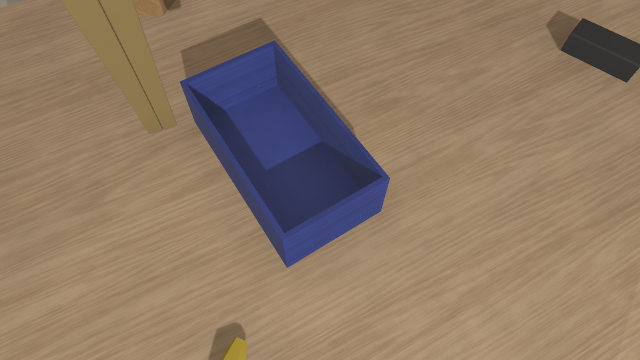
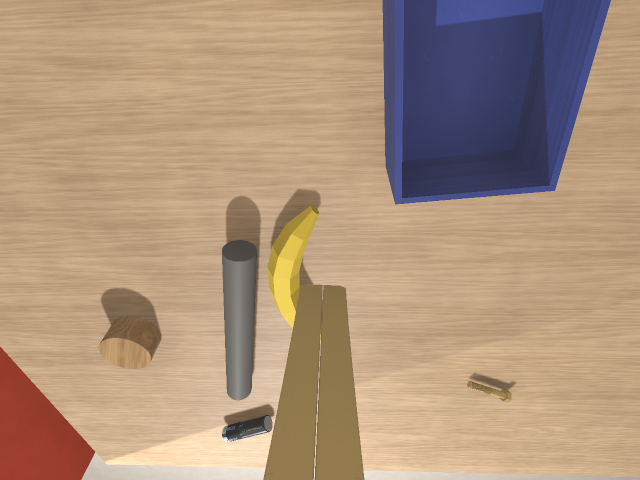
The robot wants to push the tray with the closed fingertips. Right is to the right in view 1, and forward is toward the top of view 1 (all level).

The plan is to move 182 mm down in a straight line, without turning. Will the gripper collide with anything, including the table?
Yes.
